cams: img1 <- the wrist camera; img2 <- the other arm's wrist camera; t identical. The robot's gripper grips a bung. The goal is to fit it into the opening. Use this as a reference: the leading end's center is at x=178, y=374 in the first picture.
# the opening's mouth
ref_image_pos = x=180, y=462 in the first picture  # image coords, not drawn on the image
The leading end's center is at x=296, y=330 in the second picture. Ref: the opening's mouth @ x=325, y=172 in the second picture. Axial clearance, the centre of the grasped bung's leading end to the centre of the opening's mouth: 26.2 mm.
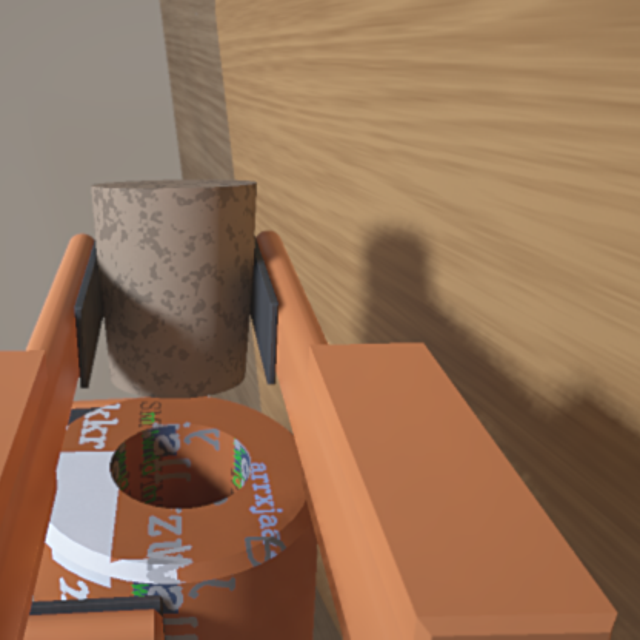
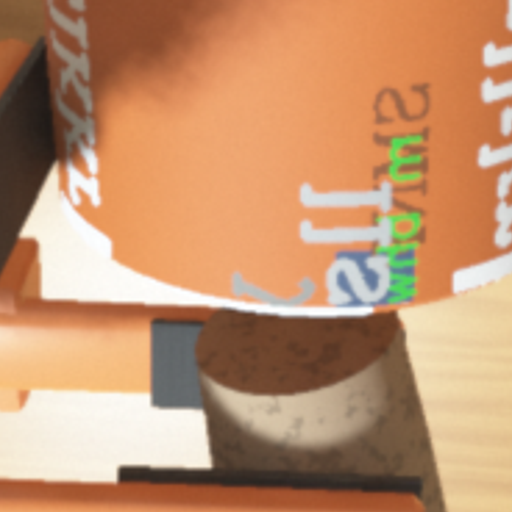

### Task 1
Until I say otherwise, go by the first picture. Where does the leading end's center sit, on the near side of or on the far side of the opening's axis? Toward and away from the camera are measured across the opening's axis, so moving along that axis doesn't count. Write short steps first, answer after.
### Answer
The first picture: leading end at x=178, y=374, opening at x=180, y=462
The second picture: leading end at x=296, y=330, opening at x=325, y=172
Let g be the gap along the axis, d the offset away from the first picture's camera, and s the offset to the right in the first picture
s ≈ -0.1 mm
In the first picture it looks 19.0 mm out along the axis: 0.82 g + 0.57 d = 19.0
In the second picture it looks -4.3 mm across the axis (right is positive): 1.0 d = -4.3
Solving: g = 26.2 mm, d = -4.3 mm
So: near side
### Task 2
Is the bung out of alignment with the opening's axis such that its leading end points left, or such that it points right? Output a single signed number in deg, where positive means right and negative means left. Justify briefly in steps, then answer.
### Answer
Leading end at x=178, y=374
30 mm back along its center line: x=175, y=243
If it were straight, that would be at x=175, y=248
The difference has a component of 0.2 px left
At about 4.6 px/mm, that's 0.2 / 4.6 = 0.0 mm
Its back end leans asin(0.0 / 30) = 0° that way
So: 0
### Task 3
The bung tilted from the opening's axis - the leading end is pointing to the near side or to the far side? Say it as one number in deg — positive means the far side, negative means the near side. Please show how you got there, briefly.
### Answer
Leading end at x=178, y=374
30 mm back along its center line: x=175, y=243
If it were straight, that would be at x=175, y=248
The difference has a component of 6.6 px to the far side
At about 1.38 px/mm, that's 6.6 / 1.38 = 4.8 mm
Its back end leans asin(4.8 / 30) = 9° that way, so its leading end points to the near side
So: -9
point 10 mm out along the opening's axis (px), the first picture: x=179, y=426
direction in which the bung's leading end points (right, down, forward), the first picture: [0.02, 0.99, 0.15]
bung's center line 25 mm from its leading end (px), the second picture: x=323, y=465
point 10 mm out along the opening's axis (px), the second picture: x=325, y=234
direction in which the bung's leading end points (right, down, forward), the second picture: [-0.16, -0.92, -0.35]
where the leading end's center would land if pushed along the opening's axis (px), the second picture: x=295, y=173
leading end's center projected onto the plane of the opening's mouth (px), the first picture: x=179, y=473
